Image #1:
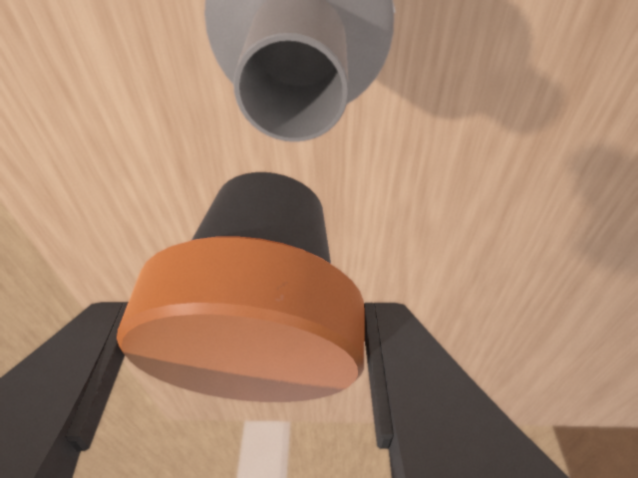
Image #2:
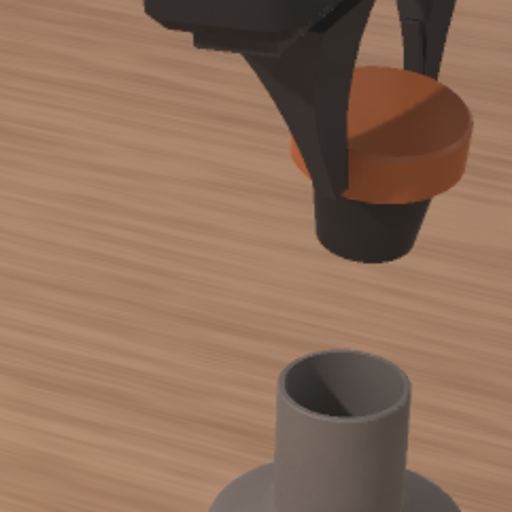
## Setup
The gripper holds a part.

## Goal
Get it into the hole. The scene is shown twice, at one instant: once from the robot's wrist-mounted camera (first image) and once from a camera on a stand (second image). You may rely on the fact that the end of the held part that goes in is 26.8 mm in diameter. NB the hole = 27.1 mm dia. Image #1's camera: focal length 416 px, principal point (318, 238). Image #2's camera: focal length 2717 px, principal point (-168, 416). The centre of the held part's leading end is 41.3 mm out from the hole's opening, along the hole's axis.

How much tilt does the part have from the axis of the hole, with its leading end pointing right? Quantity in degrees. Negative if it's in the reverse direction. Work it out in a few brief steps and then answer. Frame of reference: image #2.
Leading end at (365, 234)
30 mm back along its center line: (383, 118)
If it were straight, that would be at (371, 112)
The difference has a component of 11.4 px right
At about 4.8 px/mm, that's 11.4 / 4.8 = 2.4 mm
Its tail end leans asin(2.4 / 30) = 5° that way, so its leading end points left
=> -5
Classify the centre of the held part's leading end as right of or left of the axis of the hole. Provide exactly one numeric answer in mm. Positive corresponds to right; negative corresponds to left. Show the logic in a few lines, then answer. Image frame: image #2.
Leading end at (365, 234), hole at (344, 384)
Gap along the axis ≈ 41.3 mm
Pushed straight in, it lands at (356, 391)
Its miss has a component of 12.6 px right
Scale that way ≈ 4.46 px/mm
Offset = 12.6 / 4.46 = 2.8 mm
=> 2.8
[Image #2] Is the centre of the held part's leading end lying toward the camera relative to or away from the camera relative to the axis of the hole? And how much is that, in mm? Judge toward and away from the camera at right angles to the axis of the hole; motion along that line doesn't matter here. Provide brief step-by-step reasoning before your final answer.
Image #2: leading end at (365, 234), hole at (344, 384)
Image #1: leading end at (270, 211), hole at (291, 93)
Let g be the gap along the axis, d the offset away from image #2's camera, and s the offset to the right in image #2
s ≈ 2.8 mm
In image #2 it looks 32.9 mm out along the axis: 0.84 g + 0.55 d = 32.9
In image #1 it looks -1.0 mm across the axis (right is positive): 0.86 d + 0.52 s = -1.0
Solving: g = 41.0 mm, d = -2.9 mm
=> Toward, 2.9 mm
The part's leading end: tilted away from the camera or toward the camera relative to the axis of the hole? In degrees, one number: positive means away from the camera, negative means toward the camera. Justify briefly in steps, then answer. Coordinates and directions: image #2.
If it were straight, the part would be seen about 60° from end-on
It's seen about 56° from end-on
Its tail end leans 60 - 56 = 4° toward the camera, so its leading end points away from the camera
=> 4
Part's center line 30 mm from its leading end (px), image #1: (244, 354)
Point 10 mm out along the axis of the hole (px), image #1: (288, 113)
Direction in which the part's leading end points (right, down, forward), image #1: [0.06, -0.79, 0.61]
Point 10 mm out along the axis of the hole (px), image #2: (346, 347)
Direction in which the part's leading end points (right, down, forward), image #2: [0.00, 0.78, 0.63]
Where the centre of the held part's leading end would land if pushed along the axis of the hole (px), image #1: (285, 106)
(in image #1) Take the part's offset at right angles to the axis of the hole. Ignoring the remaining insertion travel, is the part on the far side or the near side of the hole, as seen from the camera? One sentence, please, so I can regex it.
It is on the far side.
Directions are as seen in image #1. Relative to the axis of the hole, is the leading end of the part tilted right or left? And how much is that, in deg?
Right, 1°
